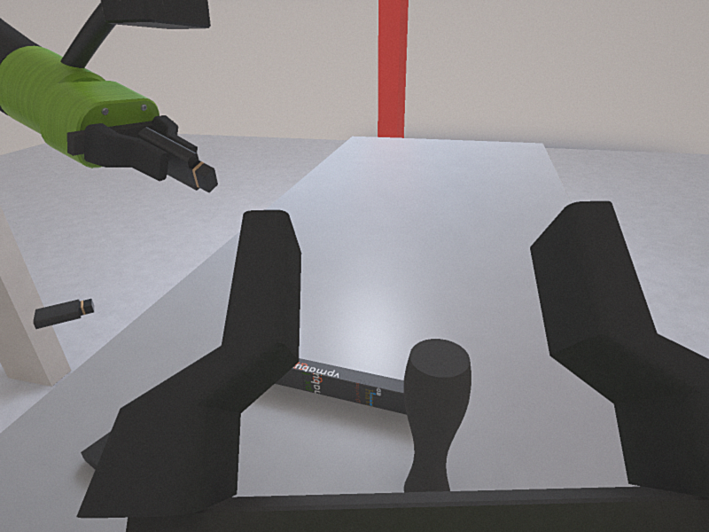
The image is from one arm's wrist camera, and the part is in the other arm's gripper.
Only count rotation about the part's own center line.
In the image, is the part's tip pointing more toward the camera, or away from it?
Toward

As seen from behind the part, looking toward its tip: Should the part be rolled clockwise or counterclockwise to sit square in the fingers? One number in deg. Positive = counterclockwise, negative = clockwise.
28
